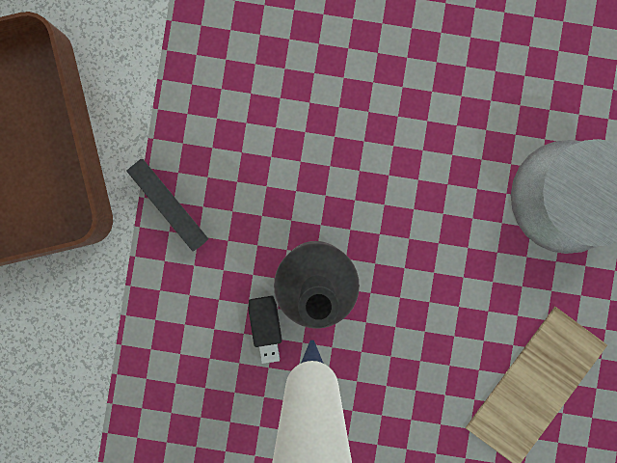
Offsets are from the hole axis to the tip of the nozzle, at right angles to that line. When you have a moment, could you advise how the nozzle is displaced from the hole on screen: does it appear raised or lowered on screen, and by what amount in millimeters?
Lowered, 8.2 mm

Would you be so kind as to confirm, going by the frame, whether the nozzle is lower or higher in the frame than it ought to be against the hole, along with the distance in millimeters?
Lower, 8.2 mm

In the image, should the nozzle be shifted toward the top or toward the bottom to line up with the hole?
Toward the top

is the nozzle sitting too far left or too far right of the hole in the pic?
too far left
